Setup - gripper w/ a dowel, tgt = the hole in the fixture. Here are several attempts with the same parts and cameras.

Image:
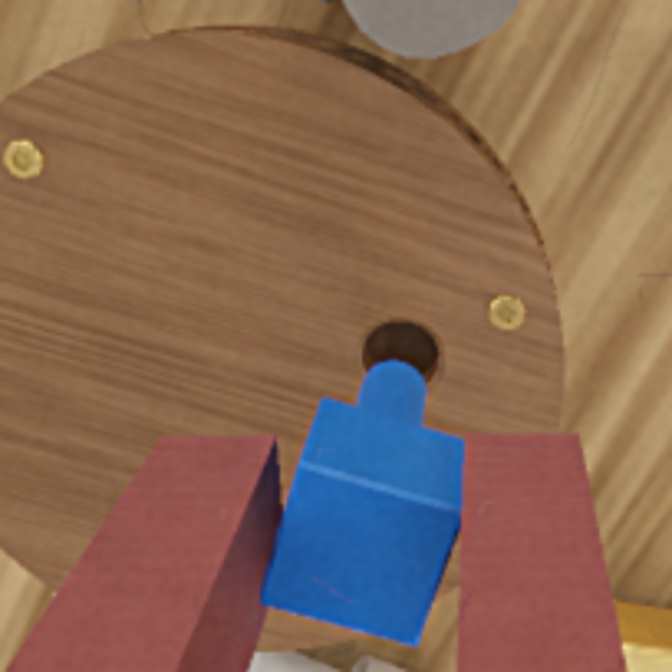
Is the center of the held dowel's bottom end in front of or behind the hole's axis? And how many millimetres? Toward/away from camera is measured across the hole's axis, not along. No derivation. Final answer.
0.0 mm
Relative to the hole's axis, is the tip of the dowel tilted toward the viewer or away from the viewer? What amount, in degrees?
0.0 deg
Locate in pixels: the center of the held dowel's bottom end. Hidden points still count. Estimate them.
[394, 388]
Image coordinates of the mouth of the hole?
[400, 359]
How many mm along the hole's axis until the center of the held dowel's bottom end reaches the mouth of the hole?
11.1 mm

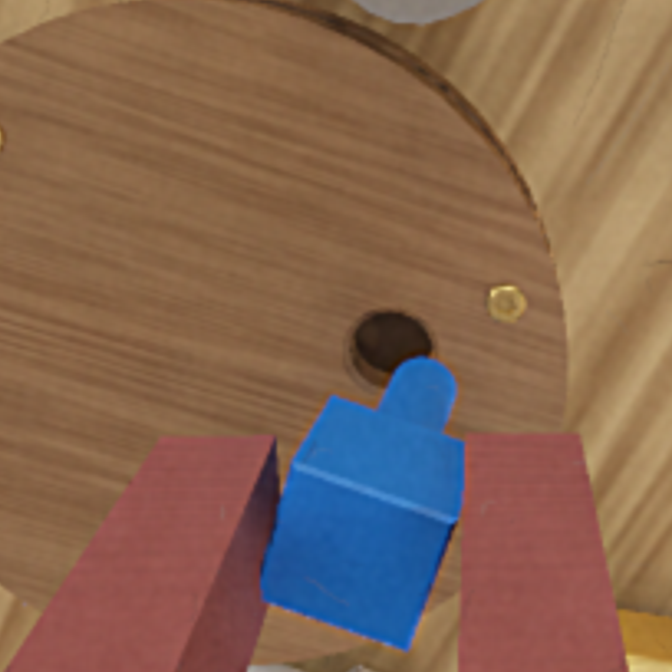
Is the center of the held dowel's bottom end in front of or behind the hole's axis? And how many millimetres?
3.2 mm behind
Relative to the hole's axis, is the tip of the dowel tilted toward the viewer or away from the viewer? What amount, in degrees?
2.0 deg toward
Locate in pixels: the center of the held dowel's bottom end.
[425, 384]
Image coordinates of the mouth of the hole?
[391, 353]
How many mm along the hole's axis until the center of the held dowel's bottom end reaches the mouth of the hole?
1.2 mm
